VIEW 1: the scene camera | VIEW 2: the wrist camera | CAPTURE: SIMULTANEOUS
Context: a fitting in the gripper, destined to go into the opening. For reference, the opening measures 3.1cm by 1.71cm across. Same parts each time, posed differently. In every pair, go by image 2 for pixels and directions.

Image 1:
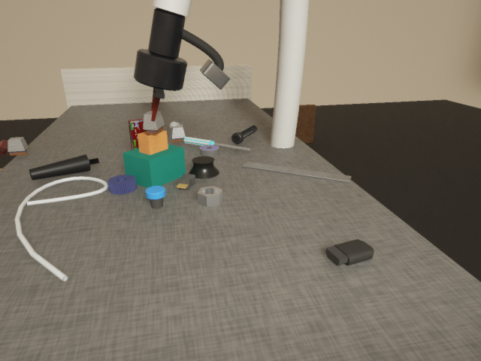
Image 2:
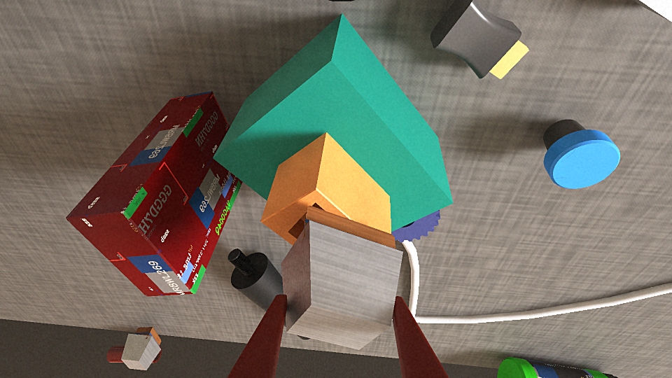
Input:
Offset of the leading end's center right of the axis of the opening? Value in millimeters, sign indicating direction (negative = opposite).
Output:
4.2

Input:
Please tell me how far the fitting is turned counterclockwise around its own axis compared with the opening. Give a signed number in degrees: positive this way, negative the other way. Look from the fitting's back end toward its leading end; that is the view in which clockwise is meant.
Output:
24

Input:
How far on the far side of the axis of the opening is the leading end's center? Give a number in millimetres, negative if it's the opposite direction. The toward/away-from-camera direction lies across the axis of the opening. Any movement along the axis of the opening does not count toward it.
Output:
-4.4

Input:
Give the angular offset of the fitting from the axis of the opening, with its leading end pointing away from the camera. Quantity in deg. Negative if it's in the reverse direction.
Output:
-2

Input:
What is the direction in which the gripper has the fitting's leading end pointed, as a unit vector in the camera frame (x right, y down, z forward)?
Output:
[0.04, -0.69, 0.72]

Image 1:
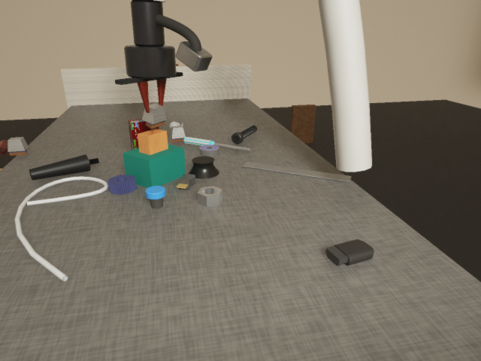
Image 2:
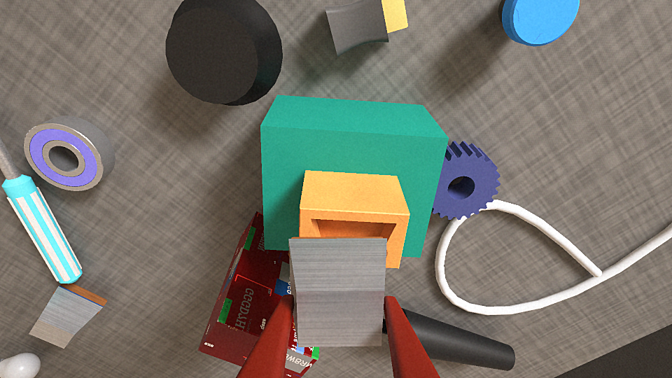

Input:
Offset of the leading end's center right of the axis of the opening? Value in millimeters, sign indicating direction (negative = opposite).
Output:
-5.6

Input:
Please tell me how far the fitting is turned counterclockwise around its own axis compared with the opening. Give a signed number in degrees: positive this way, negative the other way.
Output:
4

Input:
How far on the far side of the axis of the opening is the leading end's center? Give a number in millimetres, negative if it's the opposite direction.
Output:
-0.7

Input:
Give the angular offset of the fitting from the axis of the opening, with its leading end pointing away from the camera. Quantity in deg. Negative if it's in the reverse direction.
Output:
10

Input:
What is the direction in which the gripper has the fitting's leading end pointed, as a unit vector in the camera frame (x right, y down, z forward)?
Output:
[-0.02, -0.32, 0.95]
